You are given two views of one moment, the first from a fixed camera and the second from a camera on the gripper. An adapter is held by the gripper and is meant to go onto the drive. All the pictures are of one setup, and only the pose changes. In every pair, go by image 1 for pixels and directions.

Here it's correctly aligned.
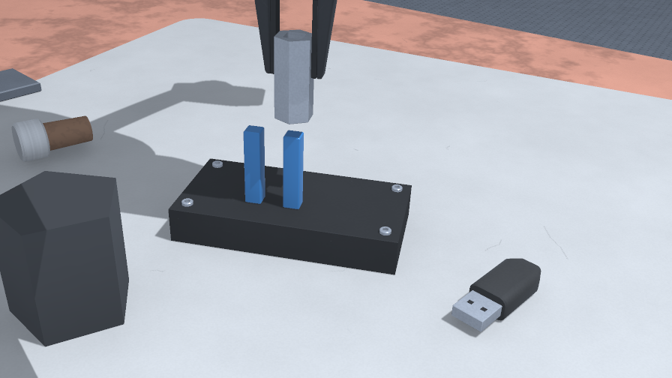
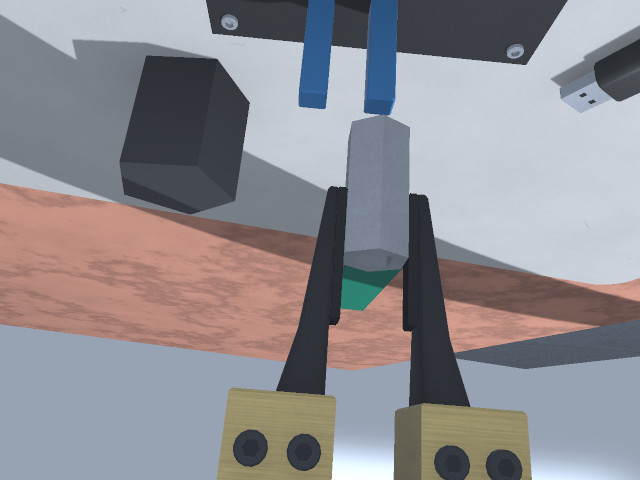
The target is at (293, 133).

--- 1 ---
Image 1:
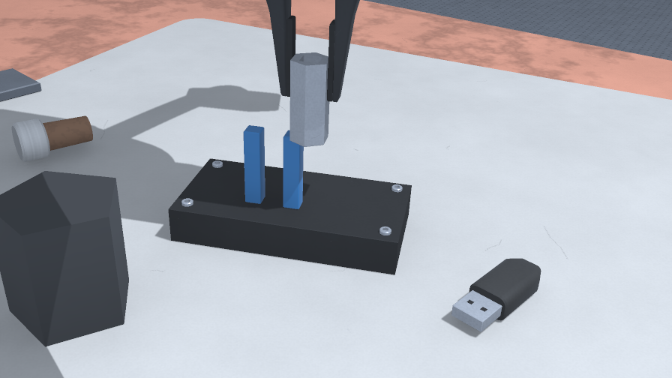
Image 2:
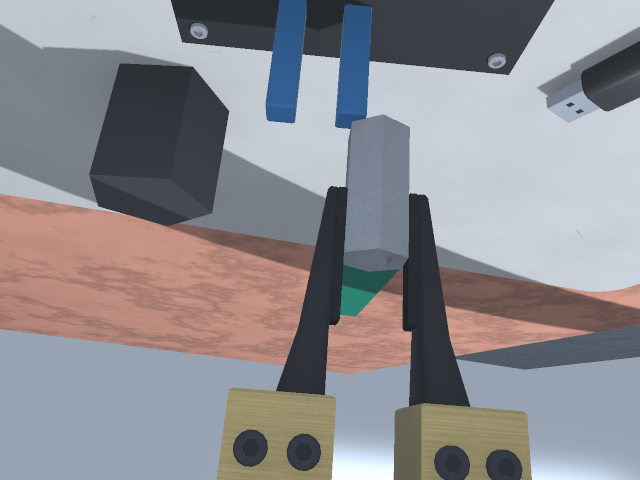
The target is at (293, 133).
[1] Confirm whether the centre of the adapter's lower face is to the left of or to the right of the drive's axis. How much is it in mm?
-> 5.6 mm right
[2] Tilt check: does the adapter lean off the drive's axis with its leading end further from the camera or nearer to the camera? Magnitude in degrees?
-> 0°
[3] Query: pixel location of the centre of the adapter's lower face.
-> (309, 139)
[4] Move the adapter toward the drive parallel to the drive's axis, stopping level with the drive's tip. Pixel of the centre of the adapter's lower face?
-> (309, 139)

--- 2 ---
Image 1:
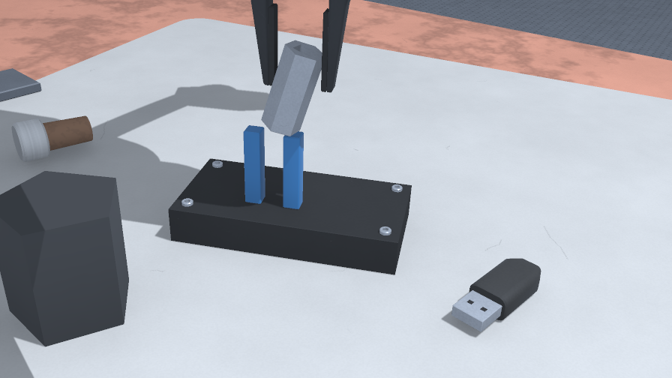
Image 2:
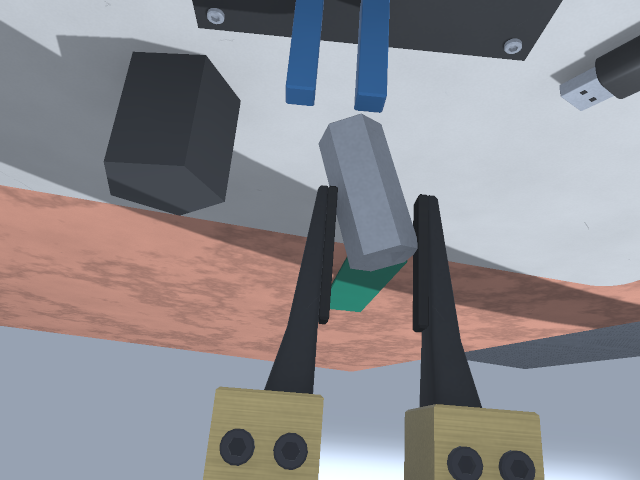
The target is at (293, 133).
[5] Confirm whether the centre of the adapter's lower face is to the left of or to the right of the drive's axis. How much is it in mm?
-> 4.8 mm left
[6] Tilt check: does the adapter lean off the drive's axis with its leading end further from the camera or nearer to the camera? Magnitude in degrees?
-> 4° further
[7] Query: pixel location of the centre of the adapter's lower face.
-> (280, 125)
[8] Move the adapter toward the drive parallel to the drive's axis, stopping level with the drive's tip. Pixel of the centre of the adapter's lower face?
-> (280, 137)

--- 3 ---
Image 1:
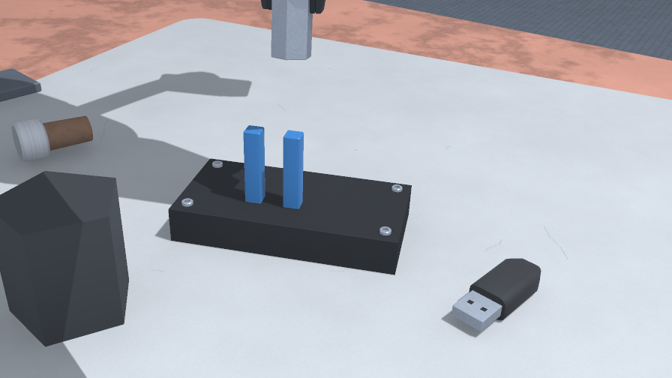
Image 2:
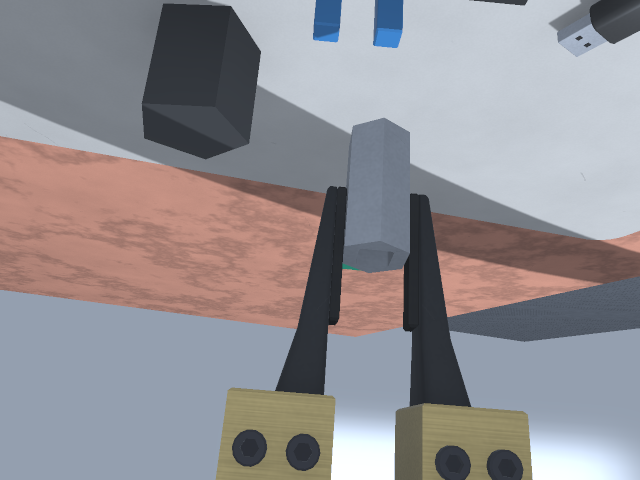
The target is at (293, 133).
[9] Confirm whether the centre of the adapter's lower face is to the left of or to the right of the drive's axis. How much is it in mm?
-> 1.1 mm left
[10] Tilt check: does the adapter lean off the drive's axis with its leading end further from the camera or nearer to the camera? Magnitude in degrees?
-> 10° nearer
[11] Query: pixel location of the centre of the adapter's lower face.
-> (291, 57)
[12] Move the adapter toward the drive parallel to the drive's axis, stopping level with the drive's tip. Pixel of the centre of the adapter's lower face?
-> (290, 132)

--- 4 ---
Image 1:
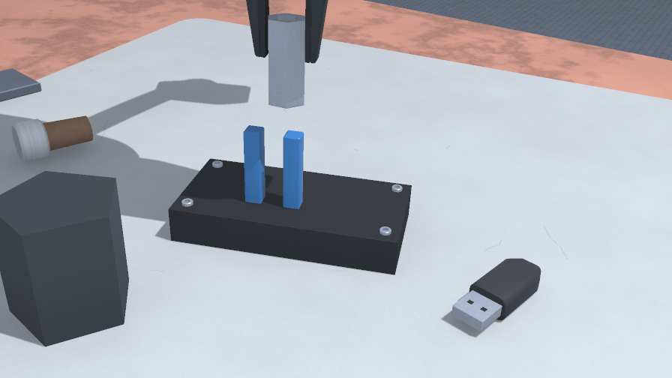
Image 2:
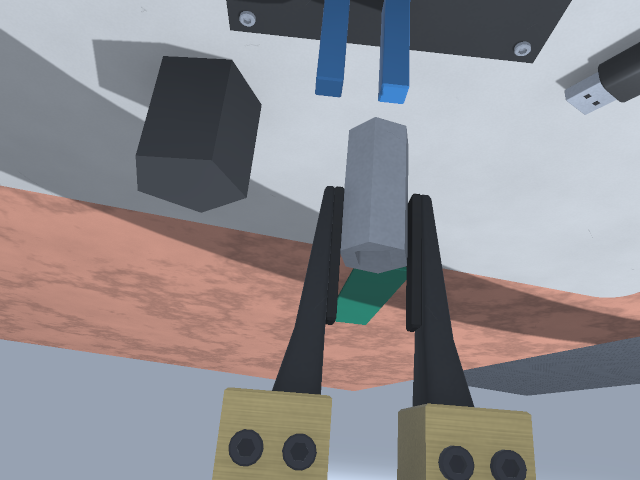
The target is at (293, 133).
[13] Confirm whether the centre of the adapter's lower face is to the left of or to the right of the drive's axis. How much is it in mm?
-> 2.8 mm left
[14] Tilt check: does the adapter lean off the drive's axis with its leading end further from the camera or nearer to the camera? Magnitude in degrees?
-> 3° nearer
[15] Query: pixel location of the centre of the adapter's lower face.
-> (286, 102)
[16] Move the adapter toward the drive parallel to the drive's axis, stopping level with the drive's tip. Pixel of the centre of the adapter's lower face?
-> (286, 133)
